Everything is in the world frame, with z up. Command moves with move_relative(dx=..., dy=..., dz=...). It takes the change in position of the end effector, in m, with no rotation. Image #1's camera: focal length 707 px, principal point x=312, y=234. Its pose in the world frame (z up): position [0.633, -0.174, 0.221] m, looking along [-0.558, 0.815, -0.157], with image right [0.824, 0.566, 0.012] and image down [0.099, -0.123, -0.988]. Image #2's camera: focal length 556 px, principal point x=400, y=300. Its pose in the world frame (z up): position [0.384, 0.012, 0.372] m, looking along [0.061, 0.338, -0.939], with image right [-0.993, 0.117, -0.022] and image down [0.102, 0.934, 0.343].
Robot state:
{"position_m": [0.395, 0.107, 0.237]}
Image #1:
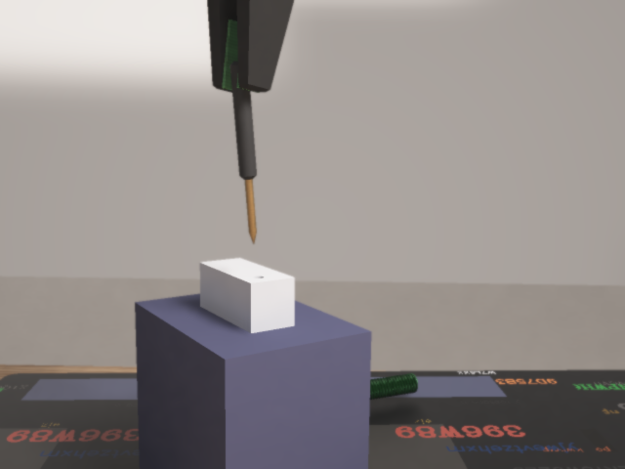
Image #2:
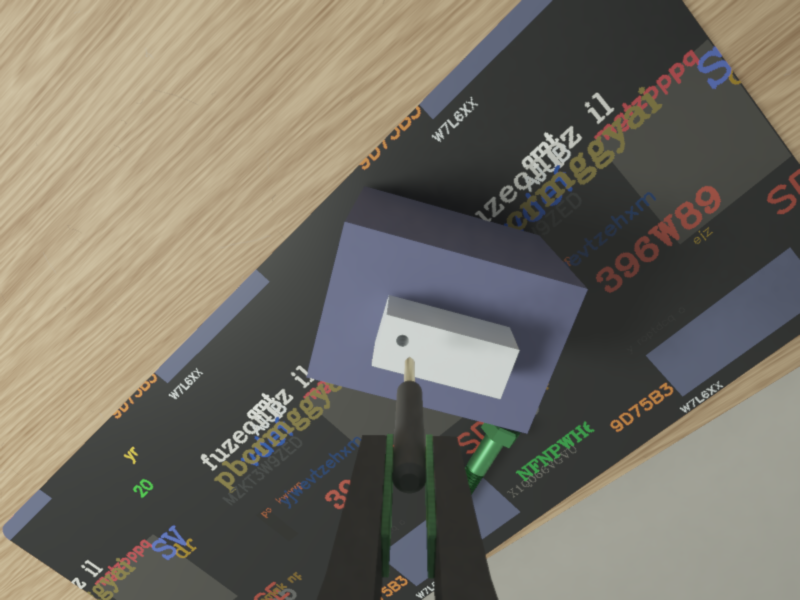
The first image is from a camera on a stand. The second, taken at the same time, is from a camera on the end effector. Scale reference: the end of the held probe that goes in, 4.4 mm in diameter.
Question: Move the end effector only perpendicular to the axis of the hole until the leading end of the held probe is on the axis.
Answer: move_relative(dx=0.003, dy=0.000, dz=0.000)
